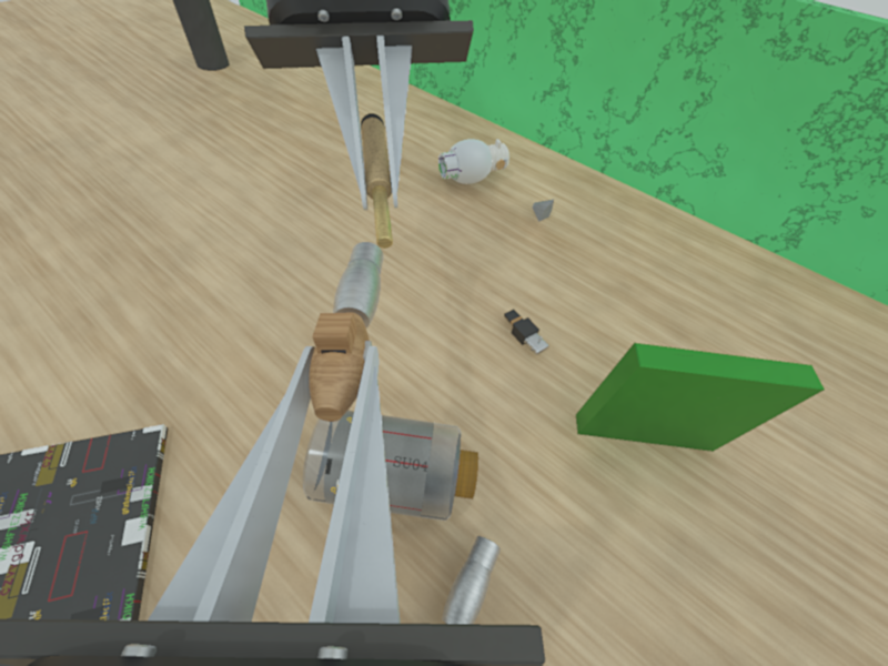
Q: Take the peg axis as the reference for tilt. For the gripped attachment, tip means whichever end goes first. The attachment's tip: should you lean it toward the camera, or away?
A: toward
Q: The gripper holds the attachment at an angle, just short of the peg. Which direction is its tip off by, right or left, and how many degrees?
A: Right, 10 degrees
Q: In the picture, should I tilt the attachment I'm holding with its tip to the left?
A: Yes
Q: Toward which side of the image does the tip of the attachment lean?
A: Right
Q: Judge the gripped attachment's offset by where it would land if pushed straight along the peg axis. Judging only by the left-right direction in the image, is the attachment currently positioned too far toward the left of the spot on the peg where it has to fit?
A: Yes
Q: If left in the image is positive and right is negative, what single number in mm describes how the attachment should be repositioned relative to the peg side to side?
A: -8 mm
